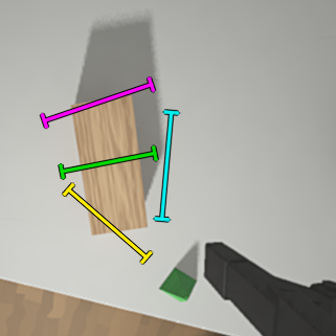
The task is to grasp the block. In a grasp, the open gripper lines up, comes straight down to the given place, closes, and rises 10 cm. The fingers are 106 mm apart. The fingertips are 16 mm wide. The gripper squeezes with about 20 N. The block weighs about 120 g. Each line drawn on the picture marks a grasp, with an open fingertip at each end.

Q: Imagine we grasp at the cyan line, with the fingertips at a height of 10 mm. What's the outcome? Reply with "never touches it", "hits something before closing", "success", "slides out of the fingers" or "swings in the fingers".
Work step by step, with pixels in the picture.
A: Open fingertips: [161, 219] and [171, 112]
Way in: clear.
Between the pads: nothing. They close 12 mm to the side of it.
Answer: never touches it
